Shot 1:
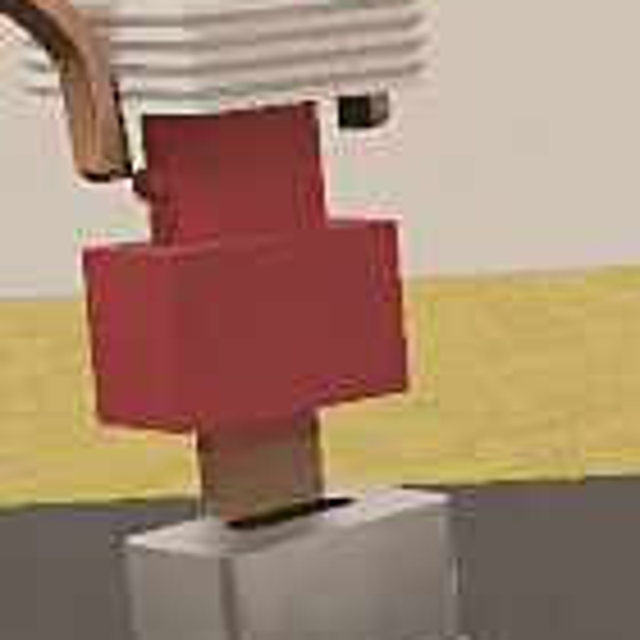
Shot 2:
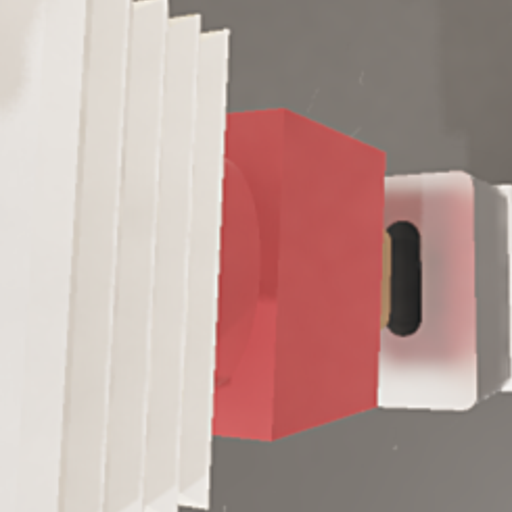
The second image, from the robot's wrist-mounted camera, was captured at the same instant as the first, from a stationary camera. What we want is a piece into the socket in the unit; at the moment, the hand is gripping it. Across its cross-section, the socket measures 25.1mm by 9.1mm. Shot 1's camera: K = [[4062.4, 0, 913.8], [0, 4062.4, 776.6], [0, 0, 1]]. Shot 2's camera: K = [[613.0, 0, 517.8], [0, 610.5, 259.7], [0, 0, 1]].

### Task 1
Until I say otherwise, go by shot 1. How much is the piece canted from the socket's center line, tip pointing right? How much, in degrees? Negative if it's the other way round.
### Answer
-1
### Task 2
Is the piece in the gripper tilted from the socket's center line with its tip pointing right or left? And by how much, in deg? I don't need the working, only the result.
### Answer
Left, 1°
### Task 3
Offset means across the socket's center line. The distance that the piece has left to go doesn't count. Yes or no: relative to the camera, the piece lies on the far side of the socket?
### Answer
Yes
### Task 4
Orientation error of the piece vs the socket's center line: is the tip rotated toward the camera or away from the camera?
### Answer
Toward
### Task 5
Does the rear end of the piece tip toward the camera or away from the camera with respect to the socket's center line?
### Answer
Away
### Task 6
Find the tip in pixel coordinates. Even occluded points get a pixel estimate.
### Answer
(265, 506)
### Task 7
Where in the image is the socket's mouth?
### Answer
(290, 513)
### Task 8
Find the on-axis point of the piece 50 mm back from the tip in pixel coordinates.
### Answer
(237, 202)
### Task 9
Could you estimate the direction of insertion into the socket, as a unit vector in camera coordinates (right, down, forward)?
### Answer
[0.06, 0.96, 0.28]
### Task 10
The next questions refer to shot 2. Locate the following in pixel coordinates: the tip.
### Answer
(376, 279)
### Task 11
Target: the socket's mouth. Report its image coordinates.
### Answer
(402, 278)
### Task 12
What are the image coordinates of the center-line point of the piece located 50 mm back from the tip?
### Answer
(186, 270)
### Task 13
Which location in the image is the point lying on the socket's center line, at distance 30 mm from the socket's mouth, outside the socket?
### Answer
(318, 279)
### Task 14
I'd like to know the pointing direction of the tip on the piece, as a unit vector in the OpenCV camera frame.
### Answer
[0.31, 0.06, 0.95]
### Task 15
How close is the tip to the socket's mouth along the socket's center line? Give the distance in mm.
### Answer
0.5 mm
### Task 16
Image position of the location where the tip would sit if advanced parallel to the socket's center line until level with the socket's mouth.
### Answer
(377, 279)
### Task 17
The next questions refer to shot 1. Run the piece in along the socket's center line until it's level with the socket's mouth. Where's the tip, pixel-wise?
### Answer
(265, 509)
